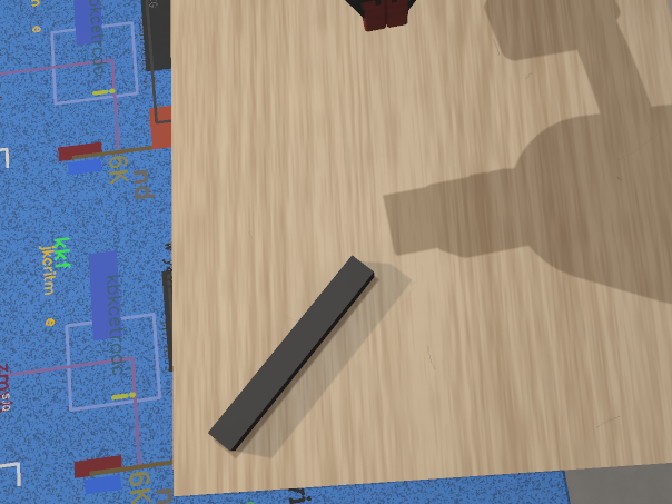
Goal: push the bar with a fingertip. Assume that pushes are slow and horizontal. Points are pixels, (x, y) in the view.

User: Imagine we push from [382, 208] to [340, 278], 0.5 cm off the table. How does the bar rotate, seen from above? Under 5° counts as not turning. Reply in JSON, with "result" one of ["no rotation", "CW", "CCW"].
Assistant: {"result": "no rotation"}
